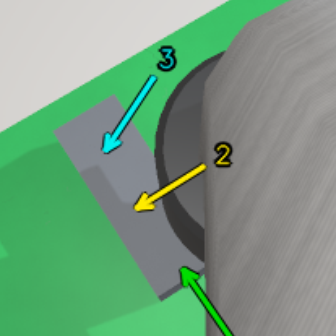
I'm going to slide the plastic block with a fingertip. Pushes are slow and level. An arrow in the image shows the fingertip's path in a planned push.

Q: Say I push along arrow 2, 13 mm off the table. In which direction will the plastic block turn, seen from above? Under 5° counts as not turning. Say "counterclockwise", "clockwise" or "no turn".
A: no turn
